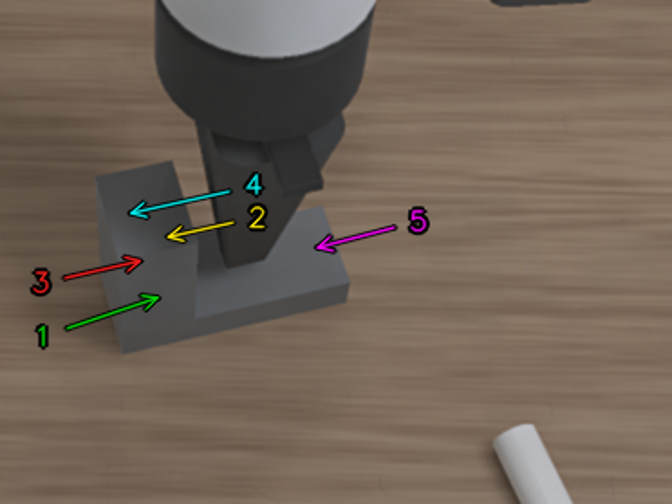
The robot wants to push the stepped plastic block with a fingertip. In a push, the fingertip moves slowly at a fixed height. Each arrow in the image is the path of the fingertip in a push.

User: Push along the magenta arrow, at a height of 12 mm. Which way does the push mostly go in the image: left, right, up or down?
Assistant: left

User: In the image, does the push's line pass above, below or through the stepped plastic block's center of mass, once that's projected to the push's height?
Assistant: Through it

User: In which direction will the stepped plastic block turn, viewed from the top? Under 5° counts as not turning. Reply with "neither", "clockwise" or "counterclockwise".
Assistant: neither
